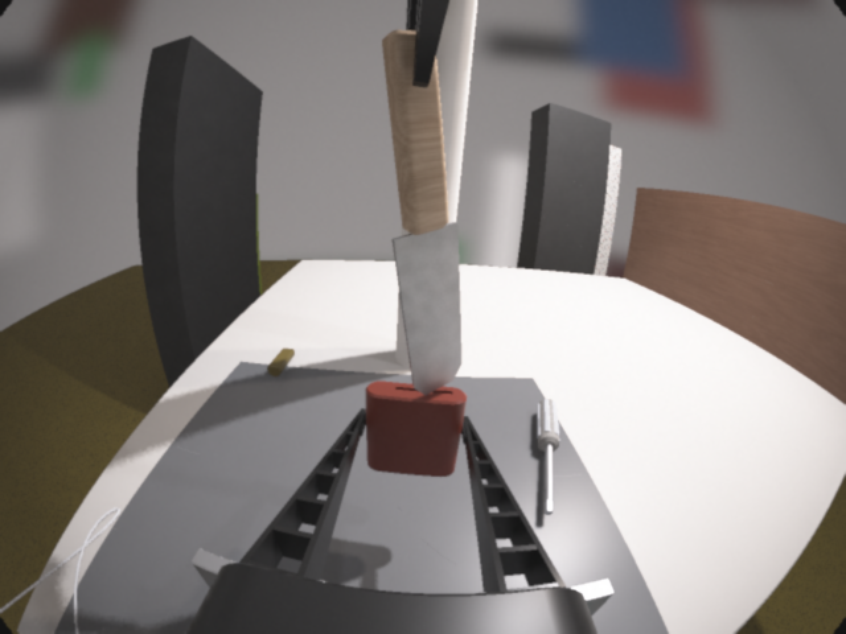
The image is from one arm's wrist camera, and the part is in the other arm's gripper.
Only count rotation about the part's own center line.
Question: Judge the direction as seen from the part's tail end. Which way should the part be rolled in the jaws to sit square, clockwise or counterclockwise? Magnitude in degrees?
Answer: 20° clockwise
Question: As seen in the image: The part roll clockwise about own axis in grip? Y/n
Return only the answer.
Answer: No
